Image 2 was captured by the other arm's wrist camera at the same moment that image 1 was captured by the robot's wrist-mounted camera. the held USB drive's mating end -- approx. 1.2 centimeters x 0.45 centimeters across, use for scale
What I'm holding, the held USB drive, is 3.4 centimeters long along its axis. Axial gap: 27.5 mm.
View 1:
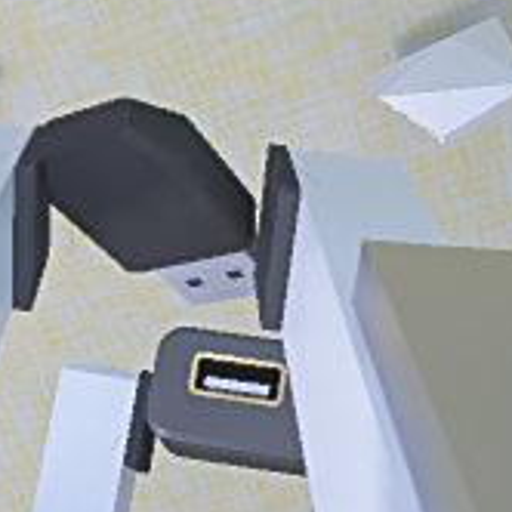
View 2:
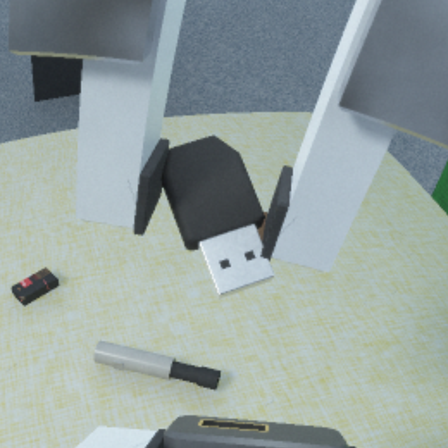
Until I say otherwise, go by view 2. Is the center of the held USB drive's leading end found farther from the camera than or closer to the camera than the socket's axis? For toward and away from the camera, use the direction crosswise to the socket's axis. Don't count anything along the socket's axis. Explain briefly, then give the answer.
View 2: tip at (246, 287), socket at (234, 425)
View 1: tip at (236, 283), socket at (237, 379)
Let g be the gap along the axis, d the offset away from view 2's camera, and s the offset to the right in view 2
s ≈ 0.0 mm
In view 2 it looks 28.1 mm out along the axis: 0.97 g + 0.22 d = 28.1
In view 1 it looks 11.7 mm out along the axis: 0.22 g + 0.95 d - 0.24 s = 11.7
Solving: g = 27.6 mm, d = 5.9 mm
Answer: farther
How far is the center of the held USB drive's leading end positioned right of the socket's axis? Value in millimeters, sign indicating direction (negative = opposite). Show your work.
Tip at (246, 287), socket at (234, 425)
Gap along the axis ≈ 27.5 mm
Pushed straight in, it lands at (234, 419)
Its miss has a component of 0.1 px right
Scale that way ≈ 4.88 px/mm
Offset = 0.1 / 4.88 = 0.0 mm
Answer: 0.0
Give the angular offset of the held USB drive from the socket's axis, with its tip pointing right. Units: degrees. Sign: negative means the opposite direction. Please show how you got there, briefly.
Tip at (246, 287)
30 mm back along its center line: (197, 162)
If it were straight, that would be at (260, 147)
The difference has a component of 62.0 px left
At about 4.84 px/mm, that's 62.0 / 4.84 = 12.8 mm
Its rear end leans asin(12.8 / 30) = 25° that way, so its tip points right
Answer: 25
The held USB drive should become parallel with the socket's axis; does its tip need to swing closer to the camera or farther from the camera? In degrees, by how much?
farther, 8°
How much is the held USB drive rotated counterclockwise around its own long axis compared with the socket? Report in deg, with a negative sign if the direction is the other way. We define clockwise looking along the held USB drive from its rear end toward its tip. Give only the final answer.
9
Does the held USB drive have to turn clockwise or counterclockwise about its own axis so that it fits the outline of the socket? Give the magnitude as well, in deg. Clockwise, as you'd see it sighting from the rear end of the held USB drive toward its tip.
clockwise, 9°
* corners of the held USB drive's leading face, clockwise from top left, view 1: (195, 276), (281, 258), (280, 291), (192, 307)
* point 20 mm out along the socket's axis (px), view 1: (233, 345)
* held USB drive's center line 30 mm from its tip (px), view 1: (106, 149)
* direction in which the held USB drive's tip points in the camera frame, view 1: [0.48, 0.51, 0.71]
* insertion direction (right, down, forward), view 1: [0.08, 0.40, 0.91]
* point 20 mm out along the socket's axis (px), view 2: (242, 325)
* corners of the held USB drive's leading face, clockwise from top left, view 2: (218, 295), (275, 276), (272, 280), (217, 299)
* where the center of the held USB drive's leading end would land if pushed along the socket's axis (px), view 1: (242, 340)
